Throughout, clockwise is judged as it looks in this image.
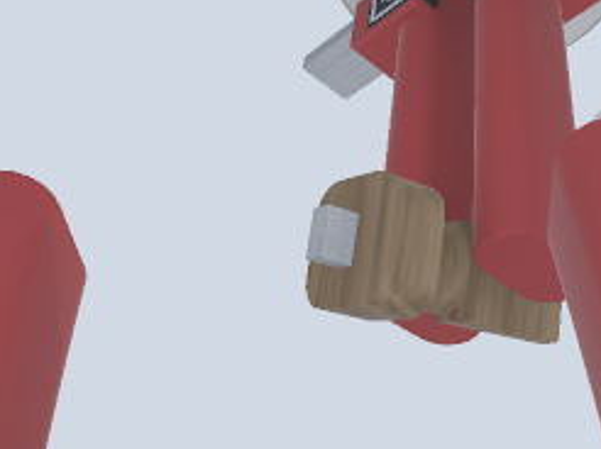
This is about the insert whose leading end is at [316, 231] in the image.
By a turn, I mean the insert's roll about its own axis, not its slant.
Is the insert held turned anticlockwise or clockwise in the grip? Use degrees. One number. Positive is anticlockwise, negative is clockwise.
-18
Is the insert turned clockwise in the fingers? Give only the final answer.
yes
